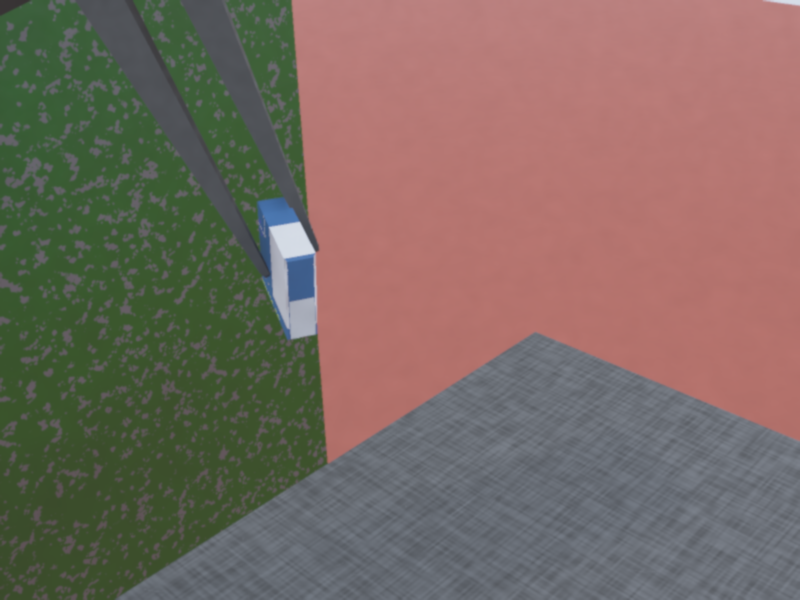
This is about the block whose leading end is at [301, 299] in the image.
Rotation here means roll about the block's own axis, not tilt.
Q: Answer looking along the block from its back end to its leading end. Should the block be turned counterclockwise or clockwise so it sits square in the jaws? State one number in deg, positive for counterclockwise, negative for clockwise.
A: -22
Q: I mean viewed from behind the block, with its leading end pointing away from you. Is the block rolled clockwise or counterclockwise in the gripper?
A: Counterclockwise
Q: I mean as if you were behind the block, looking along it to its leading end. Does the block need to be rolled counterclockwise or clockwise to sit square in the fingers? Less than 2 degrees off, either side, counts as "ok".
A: Clockwise
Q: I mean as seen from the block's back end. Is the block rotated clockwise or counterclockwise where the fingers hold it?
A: Counterclockwise
